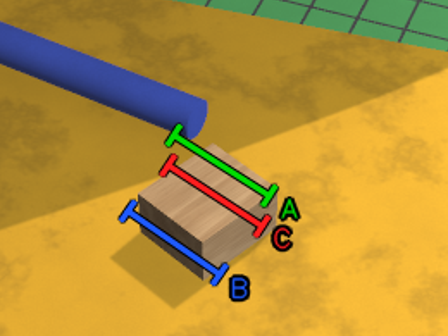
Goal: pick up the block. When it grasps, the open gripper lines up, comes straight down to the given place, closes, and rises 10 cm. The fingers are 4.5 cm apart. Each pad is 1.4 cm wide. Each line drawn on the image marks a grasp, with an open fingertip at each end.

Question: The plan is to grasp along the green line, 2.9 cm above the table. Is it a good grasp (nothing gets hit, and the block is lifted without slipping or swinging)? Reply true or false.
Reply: false
